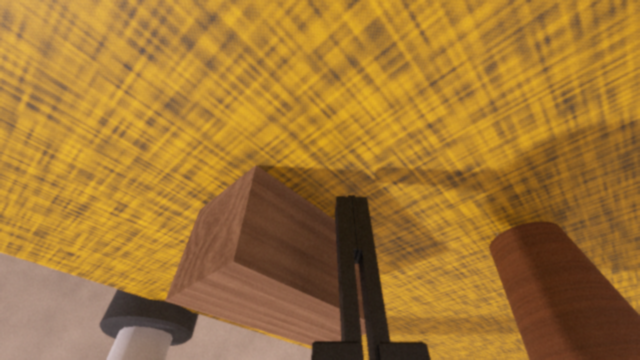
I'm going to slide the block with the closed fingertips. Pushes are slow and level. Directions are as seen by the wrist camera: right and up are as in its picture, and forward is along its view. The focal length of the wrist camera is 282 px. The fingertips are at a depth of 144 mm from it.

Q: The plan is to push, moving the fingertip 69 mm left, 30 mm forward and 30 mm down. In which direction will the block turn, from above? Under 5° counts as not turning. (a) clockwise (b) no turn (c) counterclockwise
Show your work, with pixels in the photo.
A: The push goes from (350, 202) to (233, 247).
In the photo, it goes mostly left.
The center of mass is at (289, 267). Projected to the push's height, it's at (290, 256).
The push's line passes above the center of mass.
Pushing left, above the center of mass, turns it counterclockwise.
Answer: c
